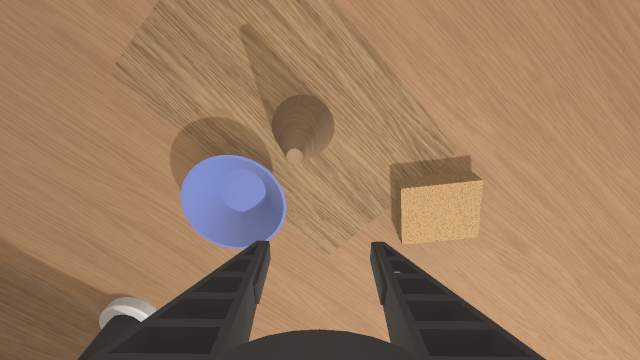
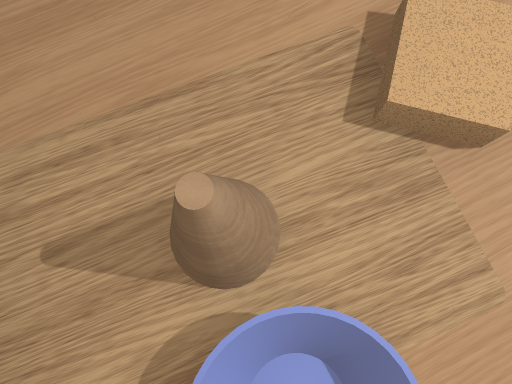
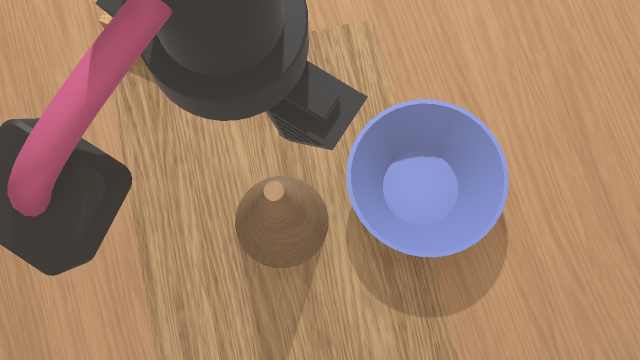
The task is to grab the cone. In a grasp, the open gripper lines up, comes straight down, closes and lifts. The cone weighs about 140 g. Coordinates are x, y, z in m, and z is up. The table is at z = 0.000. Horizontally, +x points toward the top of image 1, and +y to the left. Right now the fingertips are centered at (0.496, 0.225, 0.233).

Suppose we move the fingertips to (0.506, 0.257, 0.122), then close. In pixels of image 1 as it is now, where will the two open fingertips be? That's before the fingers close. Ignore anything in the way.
(254, 164) and (315, 164)

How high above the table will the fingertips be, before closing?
0.122 m

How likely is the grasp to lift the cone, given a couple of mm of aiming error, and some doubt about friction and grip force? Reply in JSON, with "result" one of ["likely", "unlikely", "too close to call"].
{"result": "too close to call"}
